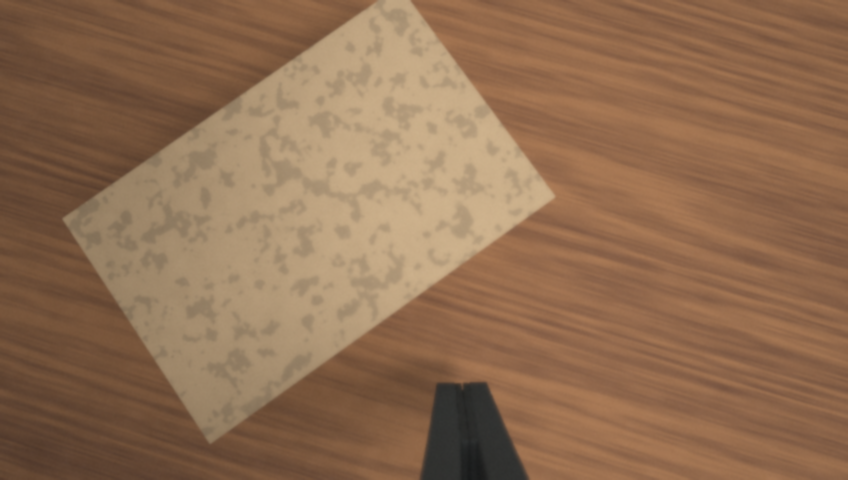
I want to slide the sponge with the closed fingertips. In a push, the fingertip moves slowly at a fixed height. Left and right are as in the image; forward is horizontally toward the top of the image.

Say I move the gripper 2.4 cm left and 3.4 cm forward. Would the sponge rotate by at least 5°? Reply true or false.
false

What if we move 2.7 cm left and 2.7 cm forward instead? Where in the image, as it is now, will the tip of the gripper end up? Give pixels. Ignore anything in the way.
(349, 296)

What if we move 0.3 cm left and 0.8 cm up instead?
(450, 421)
